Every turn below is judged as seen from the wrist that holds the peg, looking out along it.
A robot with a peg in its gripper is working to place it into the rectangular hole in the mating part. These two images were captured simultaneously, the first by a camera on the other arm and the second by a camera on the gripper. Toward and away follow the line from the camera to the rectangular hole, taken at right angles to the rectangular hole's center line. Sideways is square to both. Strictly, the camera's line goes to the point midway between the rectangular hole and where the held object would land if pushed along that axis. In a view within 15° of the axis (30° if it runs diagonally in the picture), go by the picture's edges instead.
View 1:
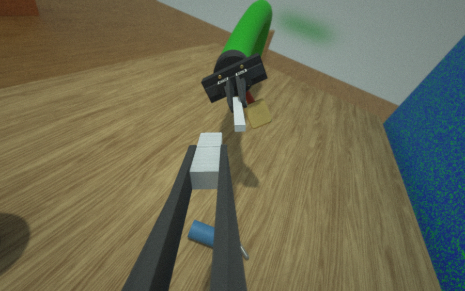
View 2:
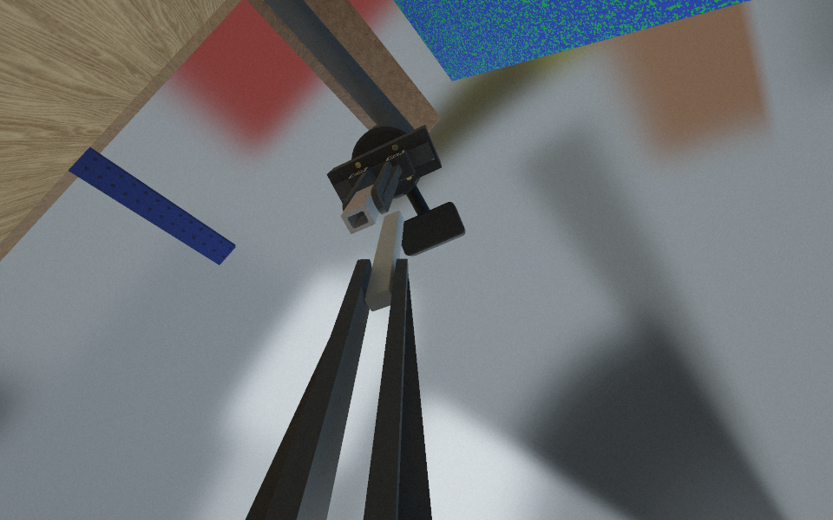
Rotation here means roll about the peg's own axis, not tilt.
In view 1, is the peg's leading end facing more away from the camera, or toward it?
toward
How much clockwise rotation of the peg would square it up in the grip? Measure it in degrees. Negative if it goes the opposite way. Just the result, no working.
22.0
